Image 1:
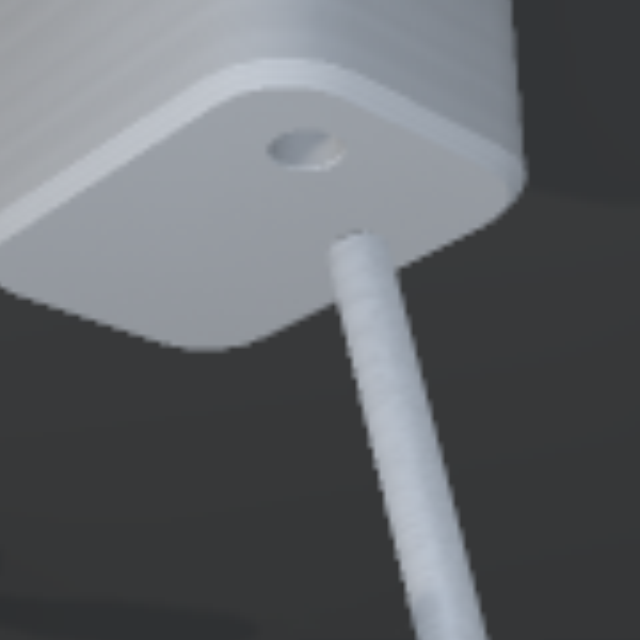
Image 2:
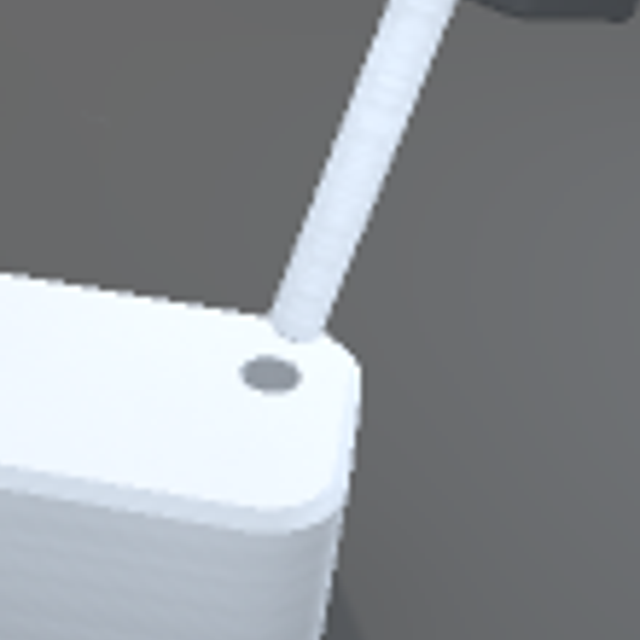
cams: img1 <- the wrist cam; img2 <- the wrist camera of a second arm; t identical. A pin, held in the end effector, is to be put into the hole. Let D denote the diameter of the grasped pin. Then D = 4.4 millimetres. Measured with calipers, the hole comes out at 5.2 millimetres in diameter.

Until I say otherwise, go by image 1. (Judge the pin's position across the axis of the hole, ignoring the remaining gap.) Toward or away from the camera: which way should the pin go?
Toward the camera

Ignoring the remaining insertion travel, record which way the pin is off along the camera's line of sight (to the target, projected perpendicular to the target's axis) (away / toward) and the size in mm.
Away, 1 mm

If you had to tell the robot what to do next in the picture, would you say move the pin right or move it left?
I'd say move it left.

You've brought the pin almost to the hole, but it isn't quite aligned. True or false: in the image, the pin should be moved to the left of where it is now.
True

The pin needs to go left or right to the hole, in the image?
Left

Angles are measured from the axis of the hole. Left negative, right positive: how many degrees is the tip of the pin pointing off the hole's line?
-9°

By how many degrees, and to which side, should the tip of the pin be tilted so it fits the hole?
9° to the right

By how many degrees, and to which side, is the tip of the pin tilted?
9° to the left

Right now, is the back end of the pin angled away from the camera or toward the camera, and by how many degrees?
Toward the camera, 6 degrees

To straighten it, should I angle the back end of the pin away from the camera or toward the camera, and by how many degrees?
Away from the camera, 6 degrees
